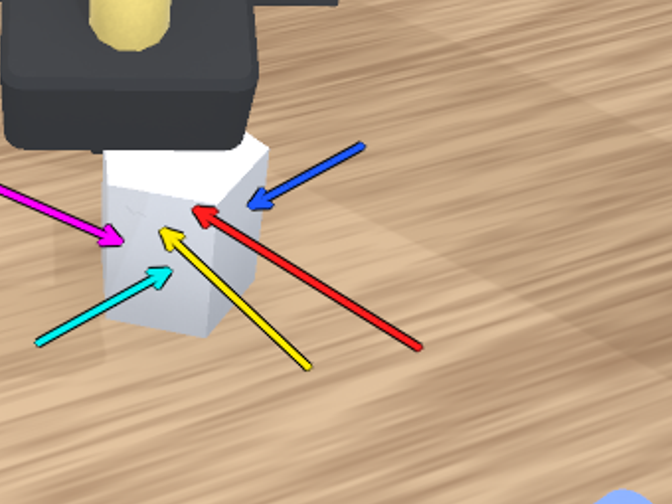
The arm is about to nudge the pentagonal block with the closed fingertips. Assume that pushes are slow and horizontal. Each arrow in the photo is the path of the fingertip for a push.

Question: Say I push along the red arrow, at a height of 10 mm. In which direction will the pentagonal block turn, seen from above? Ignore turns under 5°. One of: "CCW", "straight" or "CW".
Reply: CCW

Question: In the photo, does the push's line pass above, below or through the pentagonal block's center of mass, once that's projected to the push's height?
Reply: Above it

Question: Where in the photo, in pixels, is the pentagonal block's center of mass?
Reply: [175, 218]

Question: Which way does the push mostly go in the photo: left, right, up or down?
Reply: left

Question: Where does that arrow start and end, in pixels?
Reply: From [418, 347] to [196, 209]
